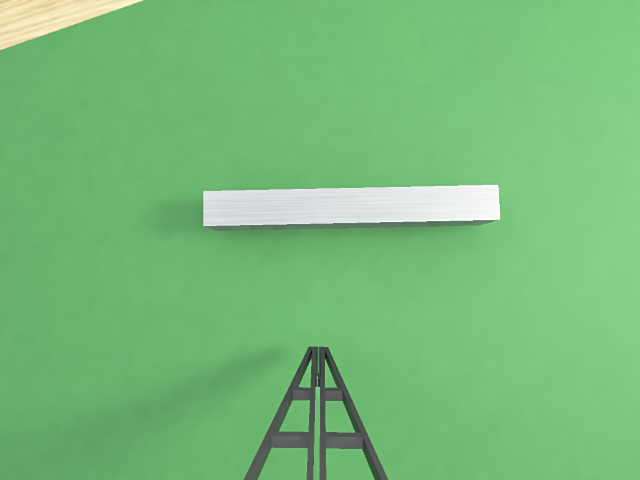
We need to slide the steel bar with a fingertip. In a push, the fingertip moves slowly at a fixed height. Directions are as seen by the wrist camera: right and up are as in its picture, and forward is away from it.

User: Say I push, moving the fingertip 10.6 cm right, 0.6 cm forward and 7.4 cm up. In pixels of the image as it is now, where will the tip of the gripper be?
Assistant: (535, 195)

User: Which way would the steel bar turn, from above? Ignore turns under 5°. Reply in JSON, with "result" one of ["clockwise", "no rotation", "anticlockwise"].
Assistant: {"result": "no rotation"}

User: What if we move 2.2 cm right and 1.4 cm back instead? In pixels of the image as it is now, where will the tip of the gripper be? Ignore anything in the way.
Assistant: (368, 359)
